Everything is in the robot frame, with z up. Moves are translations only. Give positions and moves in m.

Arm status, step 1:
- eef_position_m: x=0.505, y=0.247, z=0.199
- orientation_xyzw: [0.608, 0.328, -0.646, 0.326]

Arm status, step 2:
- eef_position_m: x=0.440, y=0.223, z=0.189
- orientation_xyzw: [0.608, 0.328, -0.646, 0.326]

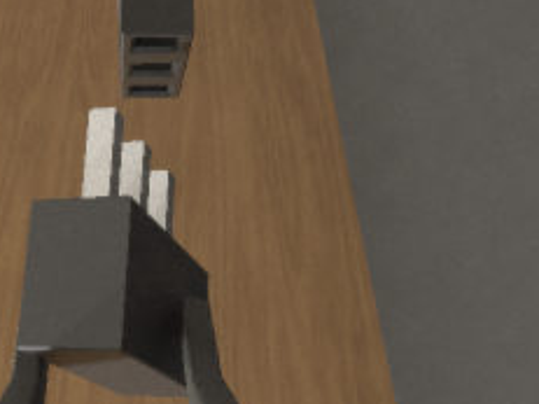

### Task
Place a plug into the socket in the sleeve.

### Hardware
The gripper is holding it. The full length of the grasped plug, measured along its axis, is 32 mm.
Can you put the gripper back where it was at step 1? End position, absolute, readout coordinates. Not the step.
x=0.505, y=0.247, z=0.199
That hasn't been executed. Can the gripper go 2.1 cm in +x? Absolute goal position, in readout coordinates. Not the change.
x=0.461, y=0.223, z=0.189
